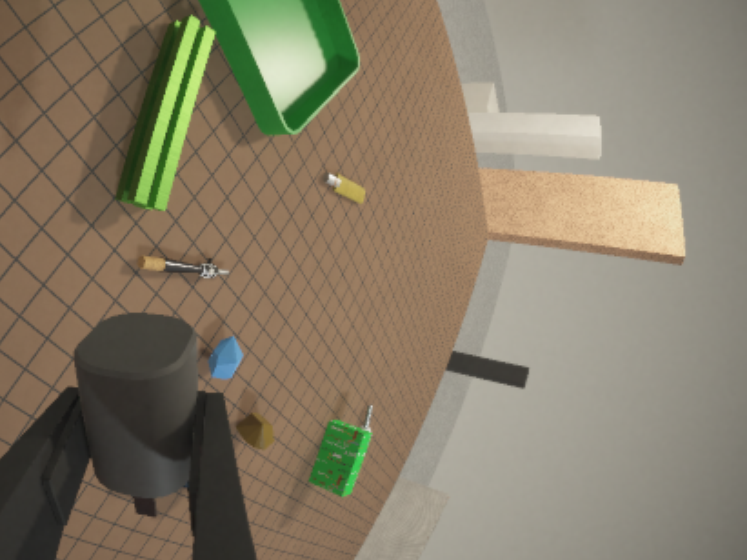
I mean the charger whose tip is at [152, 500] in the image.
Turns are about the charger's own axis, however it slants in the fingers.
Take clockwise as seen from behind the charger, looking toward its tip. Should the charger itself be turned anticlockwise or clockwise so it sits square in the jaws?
anticlockwise
